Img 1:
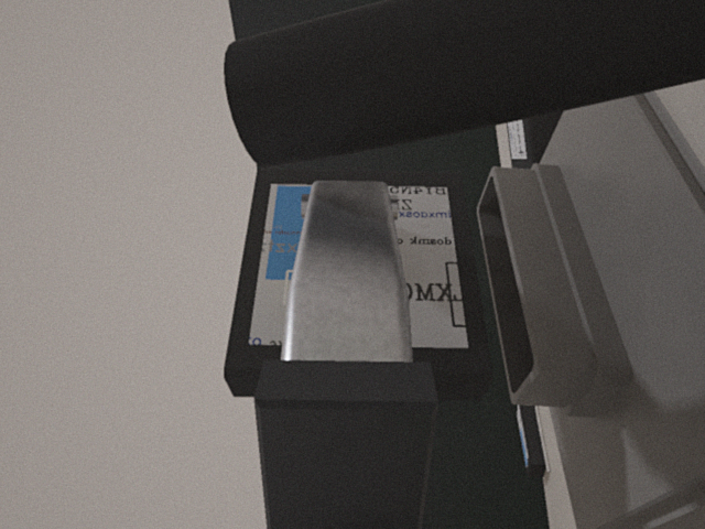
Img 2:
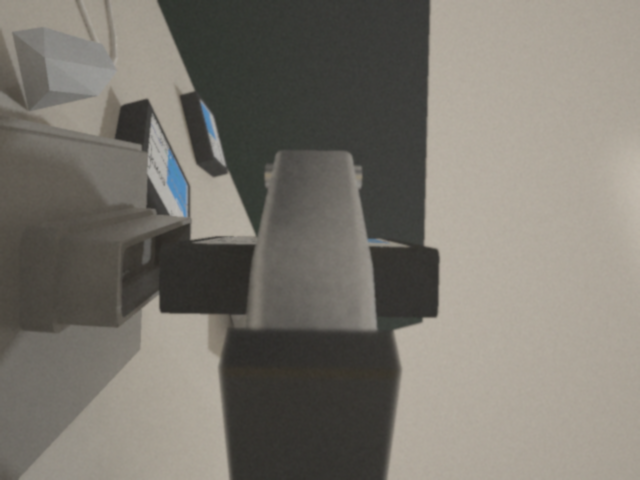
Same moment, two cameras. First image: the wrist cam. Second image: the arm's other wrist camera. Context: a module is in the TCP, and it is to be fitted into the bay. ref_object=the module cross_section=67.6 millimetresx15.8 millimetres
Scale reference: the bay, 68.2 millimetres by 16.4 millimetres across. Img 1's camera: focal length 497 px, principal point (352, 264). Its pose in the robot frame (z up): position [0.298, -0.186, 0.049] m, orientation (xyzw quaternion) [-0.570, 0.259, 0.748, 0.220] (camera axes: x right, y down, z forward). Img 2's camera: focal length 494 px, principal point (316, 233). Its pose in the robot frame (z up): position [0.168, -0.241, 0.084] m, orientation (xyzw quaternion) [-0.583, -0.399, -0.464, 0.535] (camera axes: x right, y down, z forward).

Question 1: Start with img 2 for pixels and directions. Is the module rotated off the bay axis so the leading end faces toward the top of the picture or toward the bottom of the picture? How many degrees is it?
down, 3°
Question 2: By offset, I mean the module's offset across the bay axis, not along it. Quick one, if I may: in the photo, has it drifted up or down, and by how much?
Down, 1.2 mm
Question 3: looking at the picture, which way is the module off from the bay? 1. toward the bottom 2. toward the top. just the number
1
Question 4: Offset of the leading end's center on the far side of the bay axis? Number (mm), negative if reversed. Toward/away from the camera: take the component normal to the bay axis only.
-2.4
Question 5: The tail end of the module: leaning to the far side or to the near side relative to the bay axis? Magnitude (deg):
near side, 2°
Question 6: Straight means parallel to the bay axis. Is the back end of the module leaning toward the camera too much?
Yes
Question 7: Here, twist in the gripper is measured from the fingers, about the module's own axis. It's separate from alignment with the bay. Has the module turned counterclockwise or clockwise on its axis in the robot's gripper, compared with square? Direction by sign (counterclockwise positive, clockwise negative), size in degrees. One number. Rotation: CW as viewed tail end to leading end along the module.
-27
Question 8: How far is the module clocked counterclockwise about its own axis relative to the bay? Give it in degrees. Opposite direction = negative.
-5
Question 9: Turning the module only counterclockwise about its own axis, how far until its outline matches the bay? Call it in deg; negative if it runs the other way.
5
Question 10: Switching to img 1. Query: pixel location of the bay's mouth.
(501, 272)
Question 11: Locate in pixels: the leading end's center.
(468, 275)
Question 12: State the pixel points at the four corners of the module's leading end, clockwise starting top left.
(460, 168), (494, 380), (478, 403), (451, 203)
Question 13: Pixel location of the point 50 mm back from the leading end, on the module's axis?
(290, 272)
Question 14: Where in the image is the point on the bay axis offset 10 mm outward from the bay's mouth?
(466, 269)
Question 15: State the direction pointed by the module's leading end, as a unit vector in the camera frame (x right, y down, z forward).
[1.00, 0.02, 0.01]
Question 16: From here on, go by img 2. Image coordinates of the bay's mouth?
(163, 260)
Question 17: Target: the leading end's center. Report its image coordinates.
(195, 266)
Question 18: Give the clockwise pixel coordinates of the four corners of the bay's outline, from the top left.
(123, 248), (191, 222), (188, 266), (120, 320)
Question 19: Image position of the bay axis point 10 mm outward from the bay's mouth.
(198, 262)
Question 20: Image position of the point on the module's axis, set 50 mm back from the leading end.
(368, 269)
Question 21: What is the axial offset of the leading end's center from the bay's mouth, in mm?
9.8 mm
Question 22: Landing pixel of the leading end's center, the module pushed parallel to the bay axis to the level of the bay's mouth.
(161, 263)
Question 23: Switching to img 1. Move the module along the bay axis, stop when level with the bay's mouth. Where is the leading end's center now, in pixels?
(503, 278)
